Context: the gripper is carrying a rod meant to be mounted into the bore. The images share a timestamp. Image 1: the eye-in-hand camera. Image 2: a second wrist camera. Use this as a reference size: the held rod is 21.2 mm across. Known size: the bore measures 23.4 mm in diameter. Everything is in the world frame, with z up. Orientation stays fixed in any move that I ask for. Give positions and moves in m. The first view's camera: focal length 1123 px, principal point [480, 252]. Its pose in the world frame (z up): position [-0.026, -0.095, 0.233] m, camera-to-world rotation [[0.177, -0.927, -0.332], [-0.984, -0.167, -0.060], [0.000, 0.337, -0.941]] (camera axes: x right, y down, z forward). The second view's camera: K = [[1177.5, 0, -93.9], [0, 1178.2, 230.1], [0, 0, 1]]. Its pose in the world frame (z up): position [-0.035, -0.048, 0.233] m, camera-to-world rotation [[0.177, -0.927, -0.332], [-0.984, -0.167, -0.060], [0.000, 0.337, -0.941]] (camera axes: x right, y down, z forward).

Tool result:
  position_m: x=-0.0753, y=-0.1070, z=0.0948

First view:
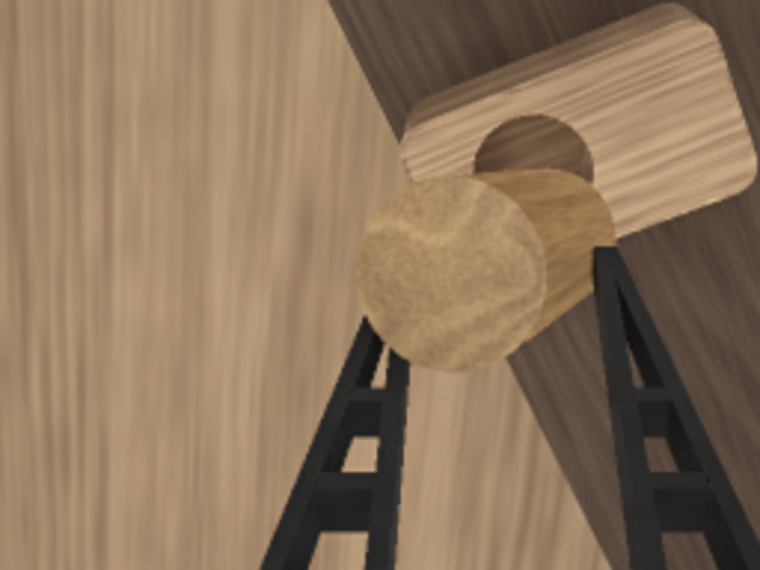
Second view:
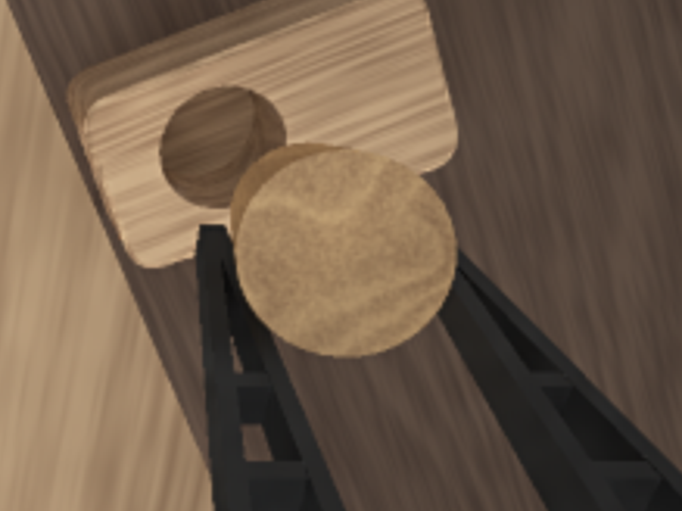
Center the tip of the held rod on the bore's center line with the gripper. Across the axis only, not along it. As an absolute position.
x=-0.0783, y=-0.1077, z=0.0948

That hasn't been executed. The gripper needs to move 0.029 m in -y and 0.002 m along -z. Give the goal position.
x=-0.0753, y=-0.1360, z=0.0928
